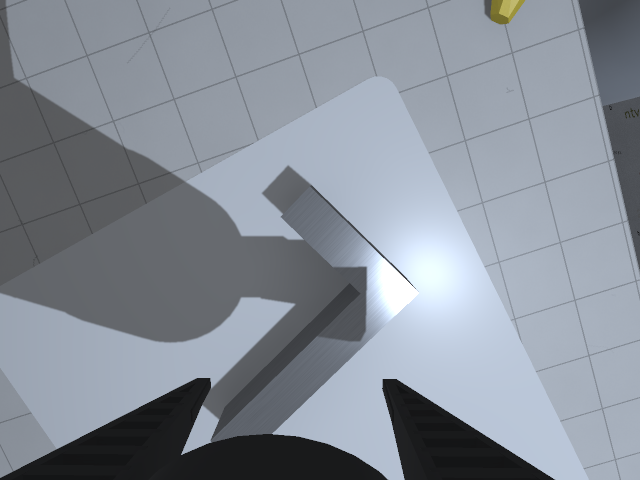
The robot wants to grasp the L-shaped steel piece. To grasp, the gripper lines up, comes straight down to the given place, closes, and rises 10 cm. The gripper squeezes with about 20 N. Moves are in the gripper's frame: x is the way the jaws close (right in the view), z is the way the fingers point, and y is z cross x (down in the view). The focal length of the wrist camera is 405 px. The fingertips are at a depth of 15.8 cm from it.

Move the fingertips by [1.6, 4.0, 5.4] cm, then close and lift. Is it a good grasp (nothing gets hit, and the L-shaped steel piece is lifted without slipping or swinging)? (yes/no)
no

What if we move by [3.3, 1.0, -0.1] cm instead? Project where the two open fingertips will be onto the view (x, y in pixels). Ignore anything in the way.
[295, 407] and [466, 408]

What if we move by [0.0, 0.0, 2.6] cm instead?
[226, 354] and [373, 355]

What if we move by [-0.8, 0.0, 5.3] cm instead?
[223, 332] and [351, 332]

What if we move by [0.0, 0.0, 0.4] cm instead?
[213, 377] and [380, 378]
